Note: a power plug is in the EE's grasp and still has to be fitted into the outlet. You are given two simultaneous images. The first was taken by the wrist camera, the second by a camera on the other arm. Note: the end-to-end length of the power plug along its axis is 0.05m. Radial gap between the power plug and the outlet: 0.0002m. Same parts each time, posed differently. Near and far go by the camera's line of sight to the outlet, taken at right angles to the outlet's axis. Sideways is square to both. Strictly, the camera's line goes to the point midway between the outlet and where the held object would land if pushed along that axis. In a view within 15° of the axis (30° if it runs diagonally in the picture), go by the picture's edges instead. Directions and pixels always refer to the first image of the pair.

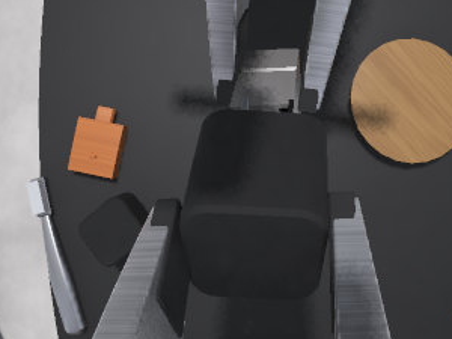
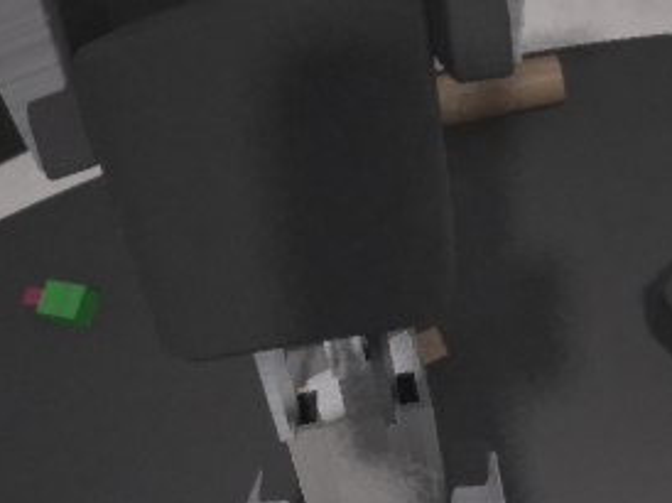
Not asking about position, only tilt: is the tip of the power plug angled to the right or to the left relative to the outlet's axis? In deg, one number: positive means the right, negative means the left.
-1
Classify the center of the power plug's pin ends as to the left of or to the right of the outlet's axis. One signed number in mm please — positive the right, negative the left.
0
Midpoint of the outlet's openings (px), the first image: (264, 132)

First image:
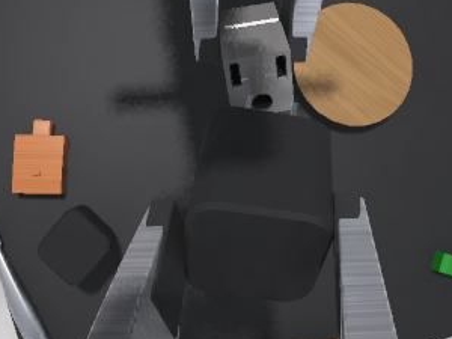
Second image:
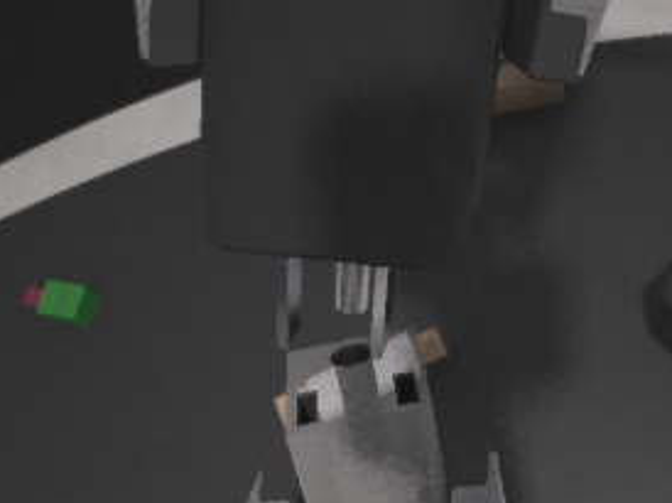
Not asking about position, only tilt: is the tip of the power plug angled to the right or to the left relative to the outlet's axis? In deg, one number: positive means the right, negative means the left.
12
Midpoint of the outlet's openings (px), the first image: (260, 86)

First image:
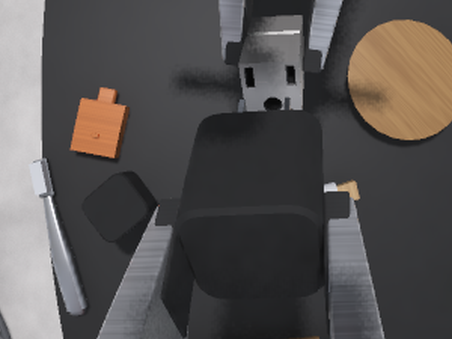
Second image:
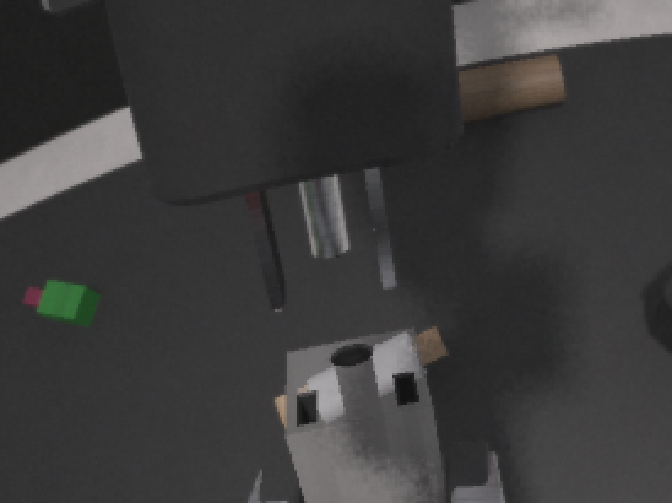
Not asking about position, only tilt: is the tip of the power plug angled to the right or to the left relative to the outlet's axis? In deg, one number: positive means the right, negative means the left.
0
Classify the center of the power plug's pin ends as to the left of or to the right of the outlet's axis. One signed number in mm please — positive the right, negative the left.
0
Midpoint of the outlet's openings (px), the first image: (271, 89)

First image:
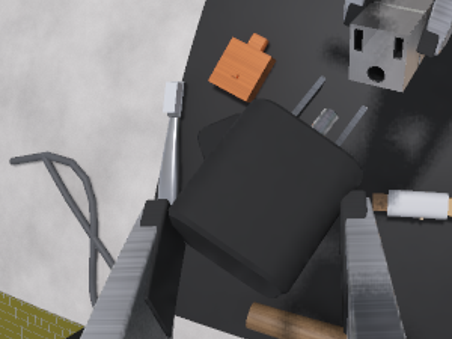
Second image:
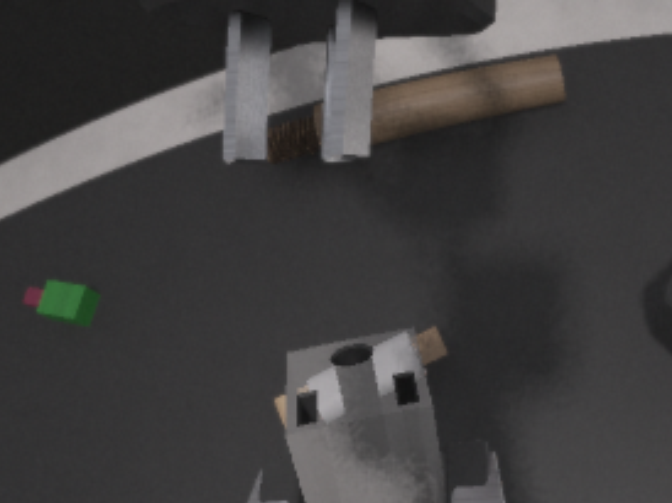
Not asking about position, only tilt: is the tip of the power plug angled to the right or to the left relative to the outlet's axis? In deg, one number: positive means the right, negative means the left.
1
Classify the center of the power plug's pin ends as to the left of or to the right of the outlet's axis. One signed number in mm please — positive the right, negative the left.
-1
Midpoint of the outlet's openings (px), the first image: (377, 58)

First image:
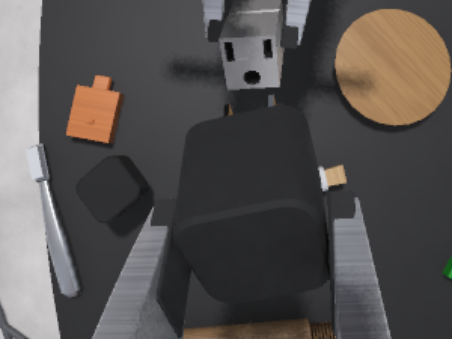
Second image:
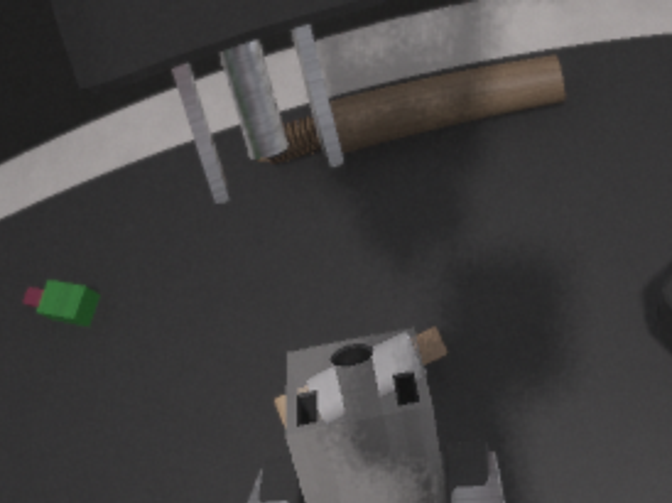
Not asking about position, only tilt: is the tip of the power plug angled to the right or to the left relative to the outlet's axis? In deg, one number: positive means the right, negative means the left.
-5
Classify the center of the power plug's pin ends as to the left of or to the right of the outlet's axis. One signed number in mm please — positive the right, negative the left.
5
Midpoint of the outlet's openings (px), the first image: (250, 63)
